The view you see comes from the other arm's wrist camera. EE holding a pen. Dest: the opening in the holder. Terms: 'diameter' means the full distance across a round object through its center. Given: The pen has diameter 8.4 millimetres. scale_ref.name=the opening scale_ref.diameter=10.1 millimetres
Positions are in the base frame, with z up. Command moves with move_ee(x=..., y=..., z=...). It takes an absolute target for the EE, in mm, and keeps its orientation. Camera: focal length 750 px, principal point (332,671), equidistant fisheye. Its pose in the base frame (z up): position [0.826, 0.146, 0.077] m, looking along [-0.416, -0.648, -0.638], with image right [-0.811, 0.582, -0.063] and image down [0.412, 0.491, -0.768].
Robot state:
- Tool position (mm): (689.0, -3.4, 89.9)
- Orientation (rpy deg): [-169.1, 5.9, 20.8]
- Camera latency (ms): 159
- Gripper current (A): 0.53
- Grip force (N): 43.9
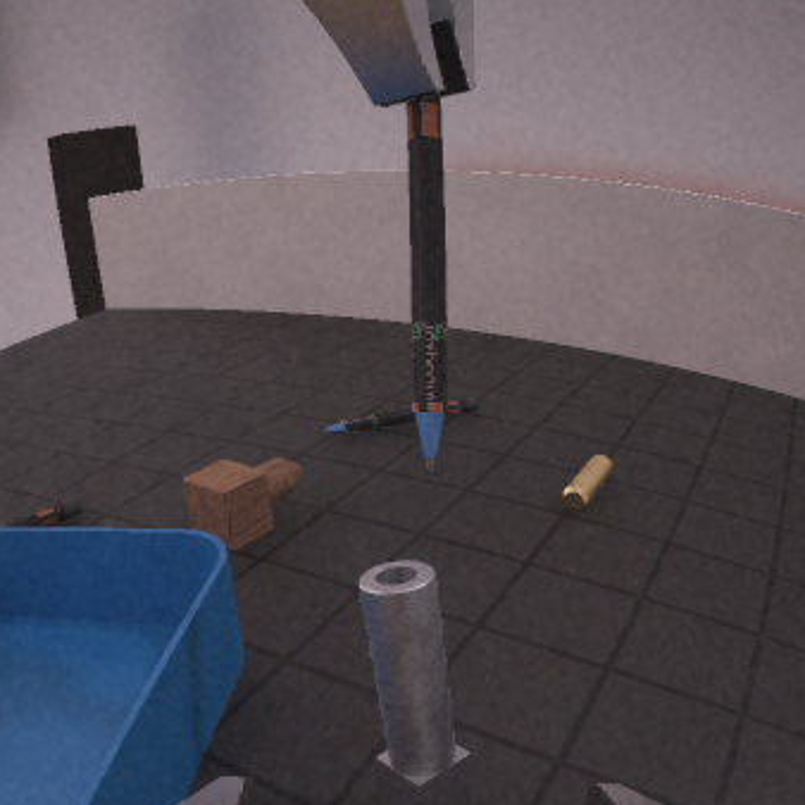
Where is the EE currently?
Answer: (689.0, -3.4, 89.9)
